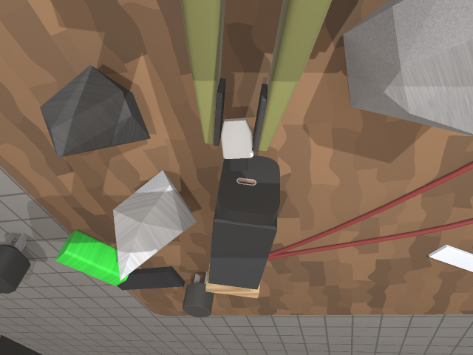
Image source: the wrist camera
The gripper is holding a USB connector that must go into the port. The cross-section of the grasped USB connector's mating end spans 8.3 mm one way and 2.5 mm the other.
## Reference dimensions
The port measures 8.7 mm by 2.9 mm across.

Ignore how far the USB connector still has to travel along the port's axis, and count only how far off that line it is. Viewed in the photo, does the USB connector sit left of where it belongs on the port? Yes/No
Yes
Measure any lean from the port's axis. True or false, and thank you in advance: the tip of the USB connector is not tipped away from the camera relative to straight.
True
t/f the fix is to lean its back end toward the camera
true
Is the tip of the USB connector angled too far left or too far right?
Too far right
